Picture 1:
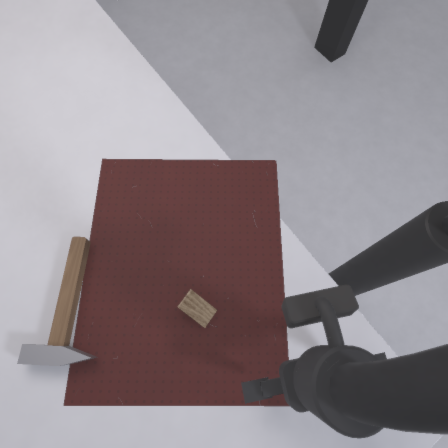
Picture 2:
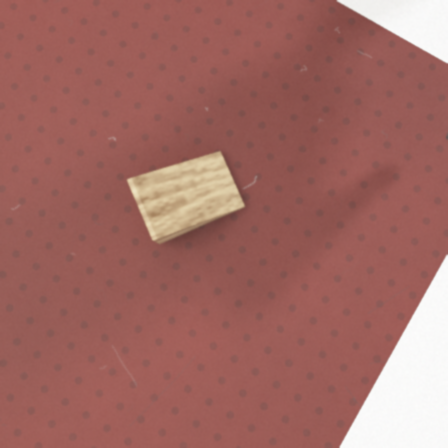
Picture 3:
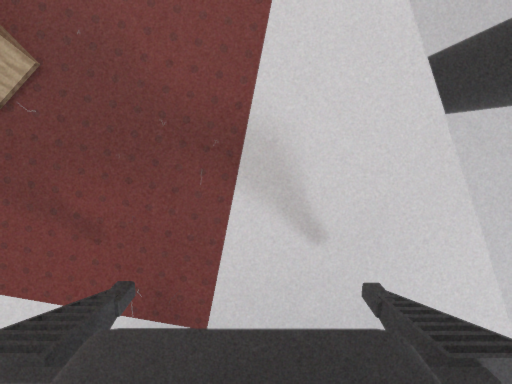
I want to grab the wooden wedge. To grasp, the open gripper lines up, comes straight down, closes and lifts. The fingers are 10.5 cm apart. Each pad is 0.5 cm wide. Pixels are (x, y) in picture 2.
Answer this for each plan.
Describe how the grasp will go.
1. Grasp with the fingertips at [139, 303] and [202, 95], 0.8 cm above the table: It's held firmly, and lifts cleanly.
